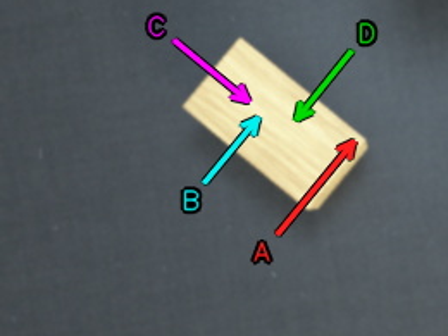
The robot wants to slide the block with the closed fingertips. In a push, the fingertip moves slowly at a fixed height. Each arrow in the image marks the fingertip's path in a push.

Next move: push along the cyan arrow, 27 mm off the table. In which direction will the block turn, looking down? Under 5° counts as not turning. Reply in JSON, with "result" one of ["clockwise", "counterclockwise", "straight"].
{"result": "clockwise"}
